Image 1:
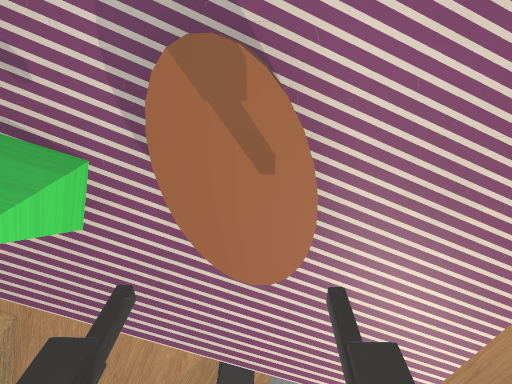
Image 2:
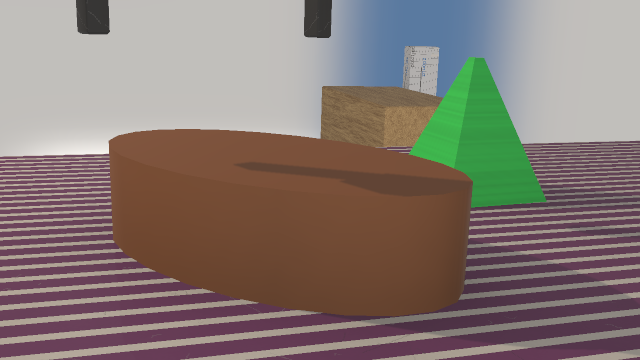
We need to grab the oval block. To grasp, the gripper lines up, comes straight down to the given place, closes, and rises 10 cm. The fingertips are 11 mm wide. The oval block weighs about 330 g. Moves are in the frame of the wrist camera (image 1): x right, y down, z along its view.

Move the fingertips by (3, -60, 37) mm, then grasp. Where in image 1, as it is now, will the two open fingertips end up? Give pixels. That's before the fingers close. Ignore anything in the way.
(164, 172) and (316, 173)

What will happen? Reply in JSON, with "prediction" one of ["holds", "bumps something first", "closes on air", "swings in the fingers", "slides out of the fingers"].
{"prediction": "holds"}

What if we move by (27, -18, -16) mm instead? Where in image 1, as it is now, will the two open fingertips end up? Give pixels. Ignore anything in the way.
(182, 263) and (398, 265)

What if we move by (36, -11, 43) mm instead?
(220, 251) and (368, 252)

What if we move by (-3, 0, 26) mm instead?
(148, 276) and (309, 278)

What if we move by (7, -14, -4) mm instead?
(146, 266) and (343, 267)

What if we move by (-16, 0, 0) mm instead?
(103, 291) and (293, 294)

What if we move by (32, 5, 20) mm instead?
(208, 289) and (377, 291)

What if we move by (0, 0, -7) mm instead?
(129, 296) and (330, 299)

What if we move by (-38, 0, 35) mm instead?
(96, 272) and (248, 273)
